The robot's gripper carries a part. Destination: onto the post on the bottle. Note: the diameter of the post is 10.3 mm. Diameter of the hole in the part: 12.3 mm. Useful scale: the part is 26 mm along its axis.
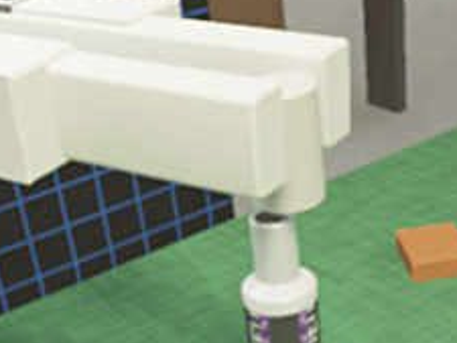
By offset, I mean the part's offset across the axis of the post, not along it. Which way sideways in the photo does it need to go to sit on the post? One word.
left
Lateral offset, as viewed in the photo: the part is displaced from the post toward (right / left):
Right
